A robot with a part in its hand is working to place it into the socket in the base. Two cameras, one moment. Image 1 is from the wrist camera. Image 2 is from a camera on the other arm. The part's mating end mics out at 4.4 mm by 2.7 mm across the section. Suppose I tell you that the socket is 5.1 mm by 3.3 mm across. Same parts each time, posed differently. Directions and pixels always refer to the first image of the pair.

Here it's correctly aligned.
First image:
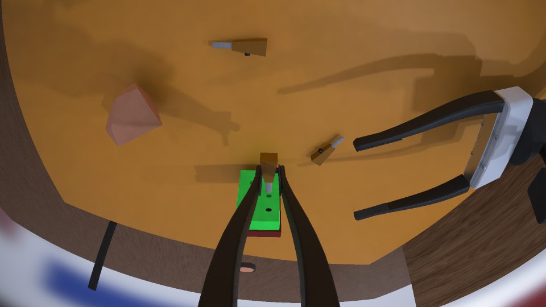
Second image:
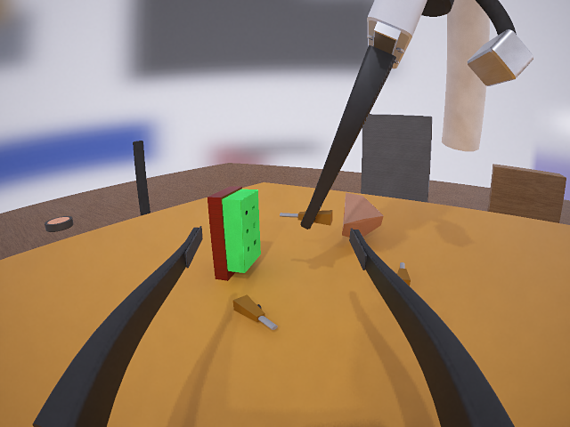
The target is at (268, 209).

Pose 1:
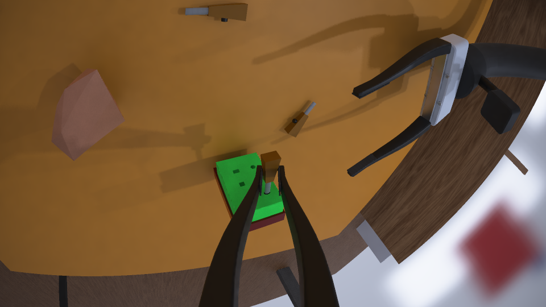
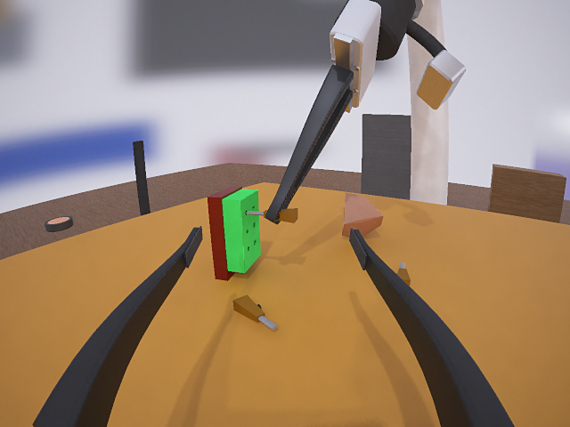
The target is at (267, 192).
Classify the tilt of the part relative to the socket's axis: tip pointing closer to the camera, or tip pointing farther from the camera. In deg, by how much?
0 deg

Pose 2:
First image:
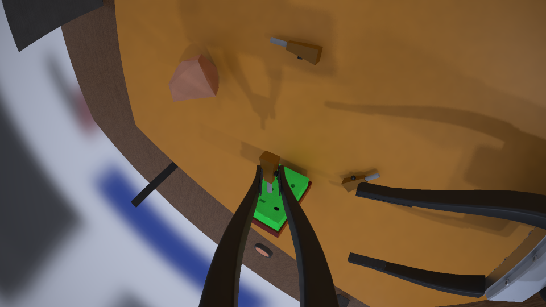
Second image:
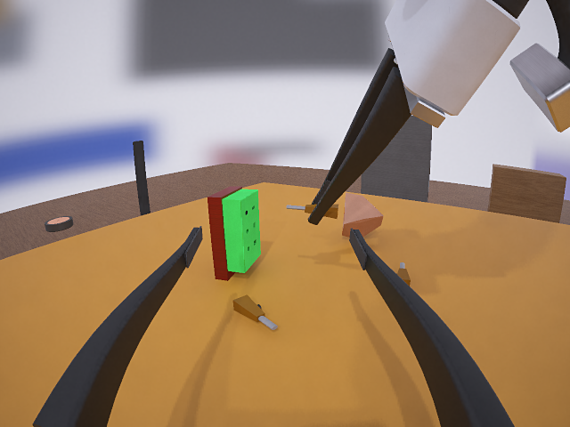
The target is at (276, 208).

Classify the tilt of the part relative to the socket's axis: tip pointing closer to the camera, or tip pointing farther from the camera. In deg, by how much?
4 deg closer

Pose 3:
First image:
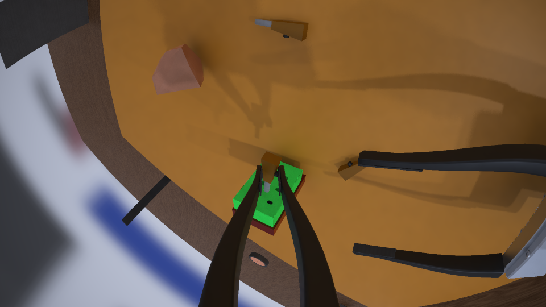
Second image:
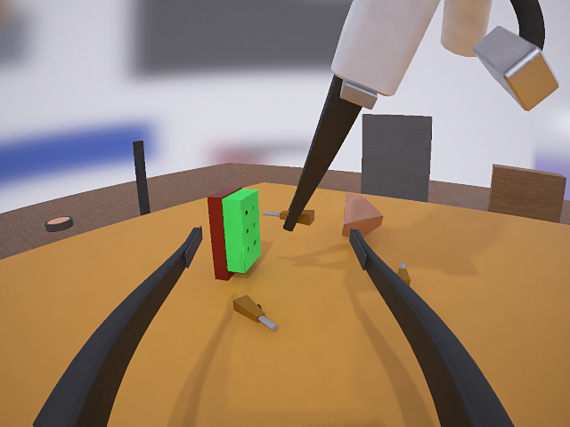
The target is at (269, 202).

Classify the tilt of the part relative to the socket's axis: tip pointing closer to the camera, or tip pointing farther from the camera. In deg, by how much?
3 deg farther

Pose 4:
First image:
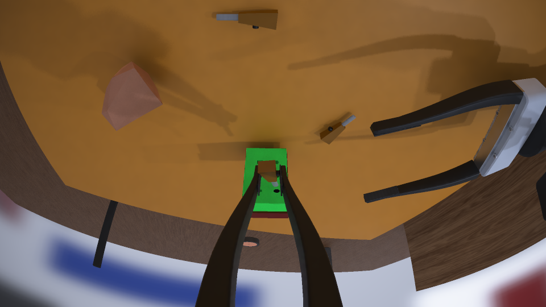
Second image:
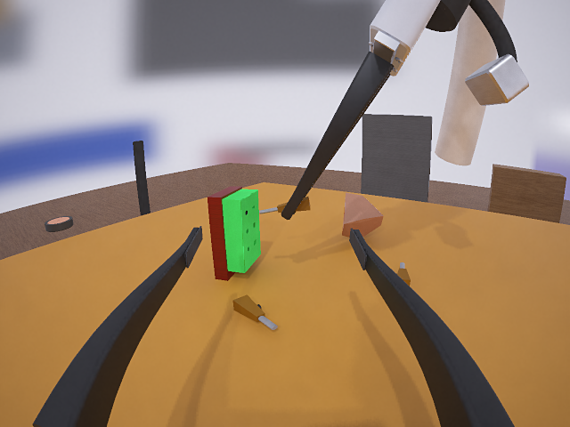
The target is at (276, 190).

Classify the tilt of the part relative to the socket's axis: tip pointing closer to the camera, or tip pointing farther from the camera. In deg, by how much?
12 deg farther
